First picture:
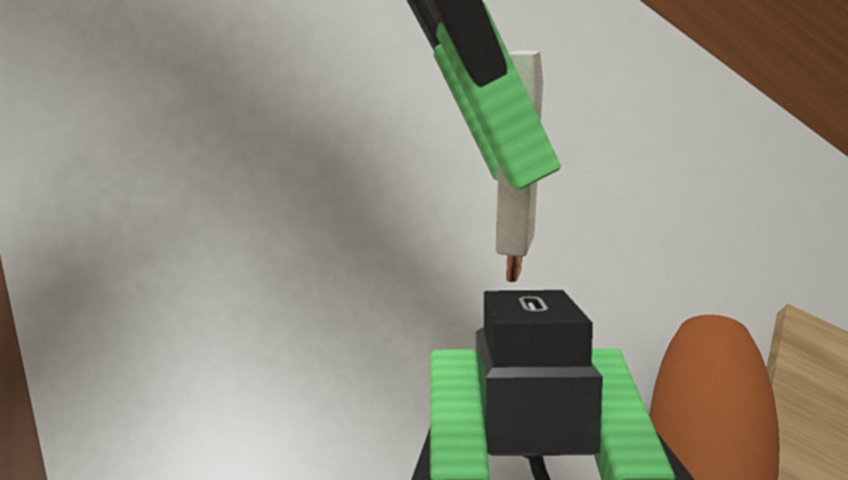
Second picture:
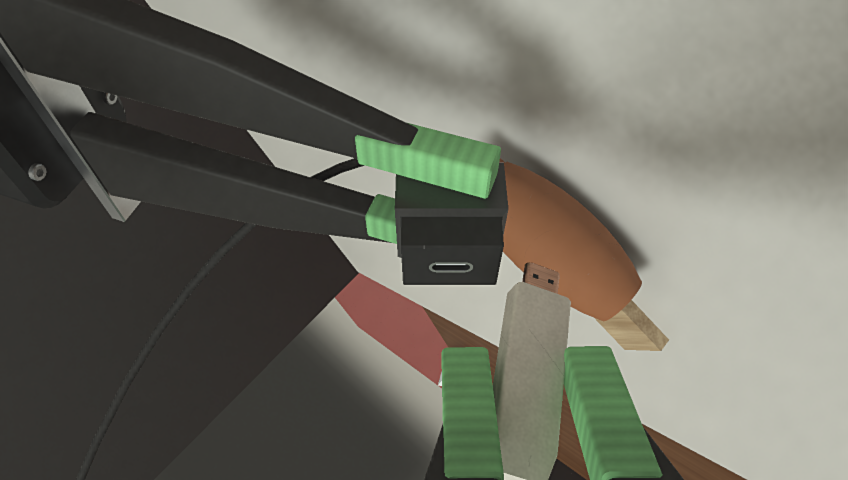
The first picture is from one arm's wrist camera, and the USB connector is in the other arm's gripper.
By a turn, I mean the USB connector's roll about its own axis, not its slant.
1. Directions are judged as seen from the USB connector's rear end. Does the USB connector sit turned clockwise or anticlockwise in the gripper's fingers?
clockwise
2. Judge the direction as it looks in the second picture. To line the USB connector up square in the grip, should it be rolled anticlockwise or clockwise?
anticlockwise
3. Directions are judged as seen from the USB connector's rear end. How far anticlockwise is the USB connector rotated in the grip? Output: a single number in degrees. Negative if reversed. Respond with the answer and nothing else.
-18
